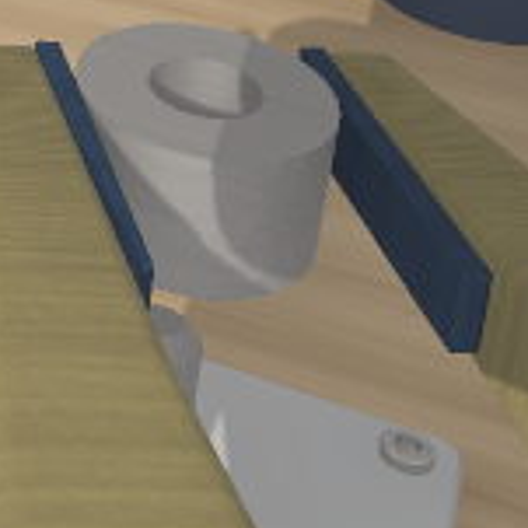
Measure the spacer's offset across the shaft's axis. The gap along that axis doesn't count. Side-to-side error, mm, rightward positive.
1 mm

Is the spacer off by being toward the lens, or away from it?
Toward the lens, 4 mm.

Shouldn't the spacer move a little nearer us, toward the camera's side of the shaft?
No

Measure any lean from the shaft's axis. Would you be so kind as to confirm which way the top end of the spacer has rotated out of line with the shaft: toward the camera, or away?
Toward
